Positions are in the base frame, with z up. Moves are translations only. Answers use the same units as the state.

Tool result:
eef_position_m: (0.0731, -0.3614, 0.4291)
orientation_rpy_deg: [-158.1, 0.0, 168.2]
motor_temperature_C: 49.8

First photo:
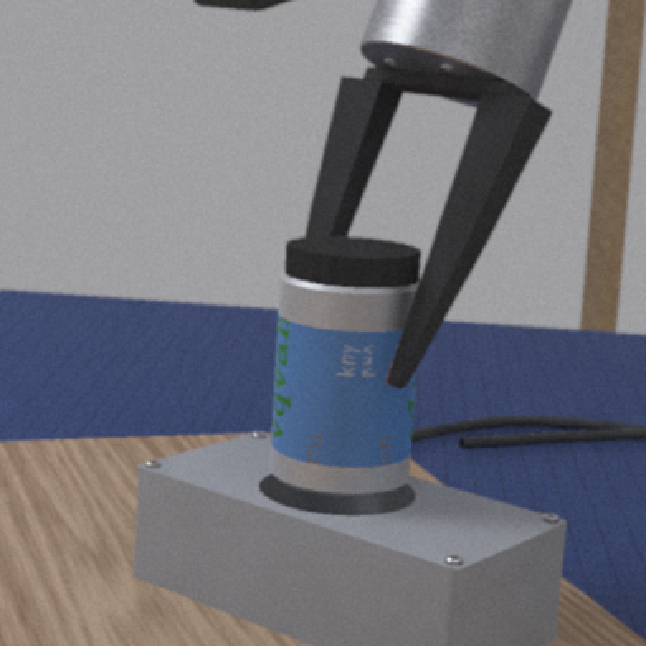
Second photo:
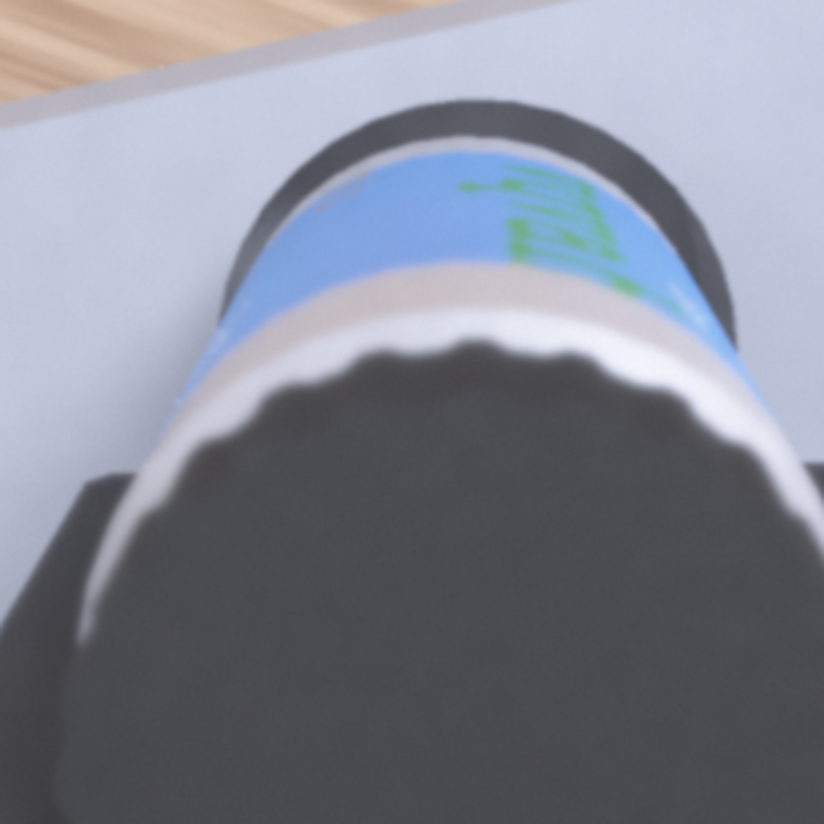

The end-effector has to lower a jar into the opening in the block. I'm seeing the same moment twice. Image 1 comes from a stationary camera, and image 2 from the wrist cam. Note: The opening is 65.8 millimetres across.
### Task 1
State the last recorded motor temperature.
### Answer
49.8 C
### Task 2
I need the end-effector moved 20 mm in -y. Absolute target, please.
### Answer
(0.0731, -0.3814, 0.4291)
